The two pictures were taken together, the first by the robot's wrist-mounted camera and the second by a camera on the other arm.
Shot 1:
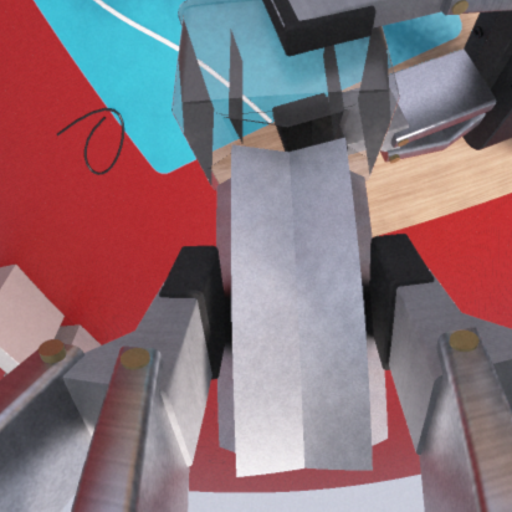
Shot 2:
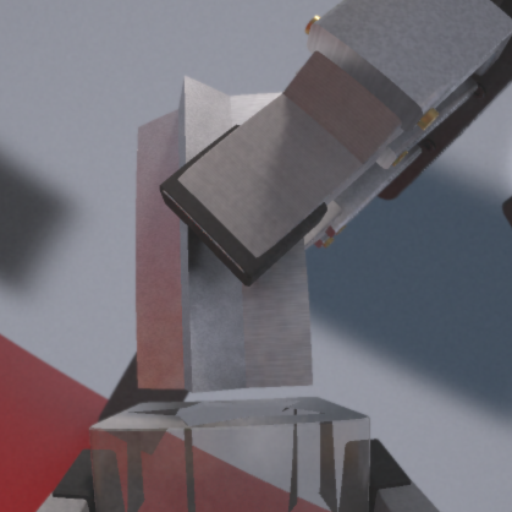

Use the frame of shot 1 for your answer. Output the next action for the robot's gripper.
It's lined up and straight, so guide it straight in.
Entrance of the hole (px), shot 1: (288, 152)
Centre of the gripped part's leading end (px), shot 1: (290, 172)
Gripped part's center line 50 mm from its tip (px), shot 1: (300, 373)
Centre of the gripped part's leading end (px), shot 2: (228, 385)
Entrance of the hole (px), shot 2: (229, 410)
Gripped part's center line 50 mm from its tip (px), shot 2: (219, 184)
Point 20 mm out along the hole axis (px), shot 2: (226, 324)
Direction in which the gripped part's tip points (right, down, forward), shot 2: [0.04, 1.00, -0.06]
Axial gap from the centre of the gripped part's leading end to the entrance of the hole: 5.7 mm
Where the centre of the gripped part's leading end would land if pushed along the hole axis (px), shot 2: (229, 410)
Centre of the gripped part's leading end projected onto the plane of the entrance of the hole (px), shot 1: (289, 152)
